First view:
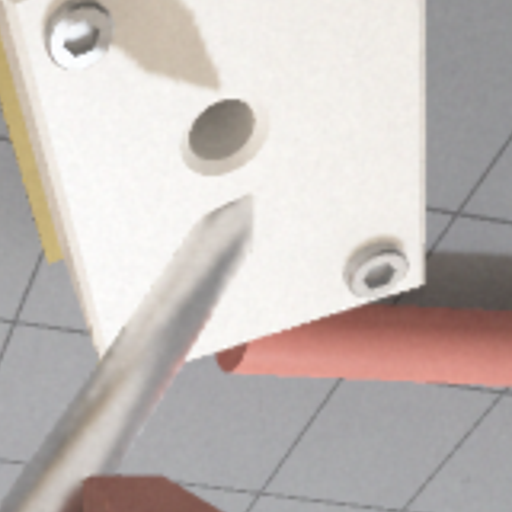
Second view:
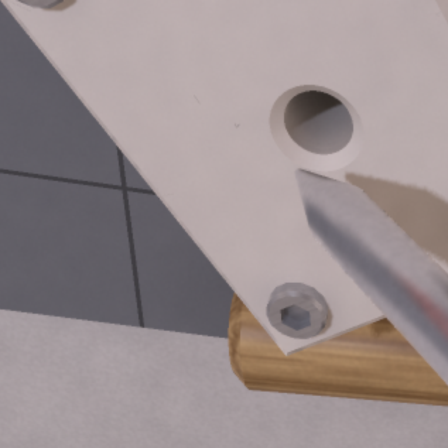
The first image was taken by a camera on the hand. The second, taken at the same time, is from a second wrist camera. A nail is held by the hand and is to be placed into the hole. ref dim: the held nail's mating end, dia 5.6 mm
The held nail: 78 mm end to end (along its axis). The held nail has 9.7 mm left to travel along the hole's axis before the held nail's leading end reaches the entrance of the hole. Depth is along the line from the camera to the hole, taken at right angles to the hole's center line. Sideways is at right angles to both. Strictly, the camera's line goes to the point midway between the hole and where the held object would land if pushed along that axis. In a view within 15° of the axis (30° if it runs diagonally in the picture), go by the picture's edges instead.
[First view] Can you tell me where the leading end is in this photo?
[249, 197]
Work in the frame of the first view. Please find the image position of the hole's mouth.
[224, 135]
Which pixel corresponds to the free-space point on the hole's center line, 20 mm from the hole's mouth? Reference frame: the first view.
[292, 245]
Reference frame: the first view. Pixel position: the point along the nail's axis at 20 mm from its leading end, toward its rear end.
[178, 306]
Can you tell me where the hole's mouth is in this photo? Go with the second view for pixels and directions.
[316, 129]
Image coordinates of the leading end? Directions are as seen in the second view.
[298, 173]
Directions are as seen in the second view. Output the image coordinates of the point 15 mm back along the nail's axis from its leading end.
[376, 254]
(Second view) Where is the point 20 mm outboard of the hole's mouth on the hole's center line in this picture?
[280, 255]
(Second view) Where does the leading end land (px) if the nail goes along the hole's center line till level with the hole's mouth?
[315, 116]
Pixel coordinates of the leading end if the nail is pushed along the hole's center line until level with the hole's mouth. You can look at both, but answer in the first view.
[219, 147]
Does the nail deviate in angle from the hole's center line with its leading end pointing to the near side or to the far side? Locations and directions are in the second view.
Far side
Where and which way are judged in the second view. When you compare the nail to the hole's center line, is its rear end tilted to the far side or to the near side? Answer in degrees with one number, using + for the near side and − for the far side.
16
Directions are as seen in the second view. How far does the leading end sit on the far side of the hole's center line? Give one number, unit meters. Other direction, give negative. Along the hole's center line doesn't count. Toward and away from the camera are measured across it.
-0.0012
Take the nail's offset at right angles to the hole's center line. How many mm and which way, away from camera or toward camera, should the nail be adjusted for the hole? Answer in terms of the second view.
1.2 mm away from the camera.
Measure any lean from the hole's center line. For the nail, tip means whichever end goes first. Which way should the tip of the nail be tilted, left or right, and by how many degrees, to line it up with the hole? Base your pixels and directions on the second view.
Right, 29 degrees
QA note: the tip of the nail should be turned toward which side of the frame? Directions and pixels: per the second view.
Right
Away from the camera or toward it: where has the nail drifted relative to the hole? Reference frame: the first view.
Away from it
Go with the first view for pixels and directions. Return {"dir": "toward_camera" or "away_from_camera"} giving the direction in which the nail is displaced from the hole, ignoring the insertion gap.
{"dir": "away_from_camera"}
